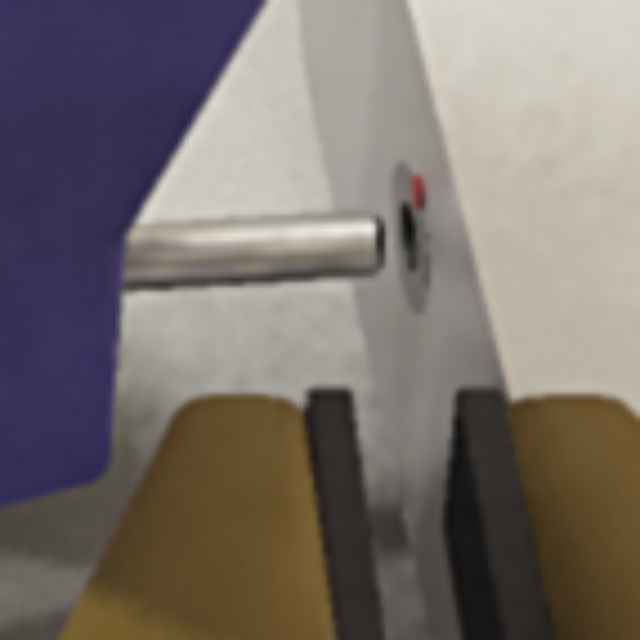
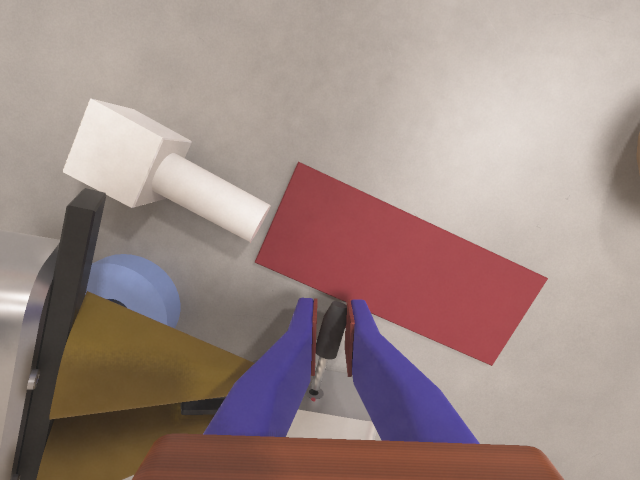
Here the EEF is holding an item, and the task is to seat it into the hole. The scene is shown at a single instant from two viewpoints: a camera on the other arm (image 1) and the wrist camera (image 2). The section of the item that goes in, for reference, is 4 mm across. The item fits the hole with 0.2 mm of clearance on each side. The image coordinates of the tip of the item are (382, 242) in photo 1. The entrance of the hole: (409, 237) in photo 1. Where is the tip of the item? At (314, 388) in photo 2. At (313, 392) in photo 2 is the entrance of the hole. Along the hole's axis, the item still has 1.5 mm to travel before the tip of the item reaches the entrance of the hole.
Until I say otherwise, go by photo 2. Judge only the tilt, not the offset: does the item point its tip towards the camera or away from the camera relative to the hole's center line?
towards

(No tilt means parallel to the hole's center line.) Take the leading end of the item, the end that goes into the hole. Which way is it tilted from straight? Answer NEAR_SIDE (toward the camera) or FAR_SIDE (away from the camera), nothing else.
NEAR_SIDE

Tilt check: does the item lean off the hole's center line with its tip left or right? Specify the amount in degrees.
left, 4.2°

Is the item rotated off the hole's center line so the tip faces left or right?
left

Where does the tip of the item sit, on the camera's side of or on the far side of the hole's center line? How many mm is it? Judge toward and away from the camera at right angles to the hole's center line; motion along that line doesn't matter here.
far side, 1 mm

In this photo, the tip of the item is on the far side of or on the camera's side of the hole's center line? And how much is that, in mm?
far side, 1 mm
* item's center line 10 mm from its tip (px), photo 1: (212, 253)
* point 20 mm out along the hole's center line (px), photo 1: (71, 276)
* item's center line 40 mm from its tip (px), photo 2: (339, 306)
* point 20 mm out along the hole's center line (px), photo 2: (321, 352)
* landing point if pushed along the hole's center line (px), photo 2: (314, 391)
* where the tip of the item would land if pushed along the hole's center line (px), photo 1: (407, 239)
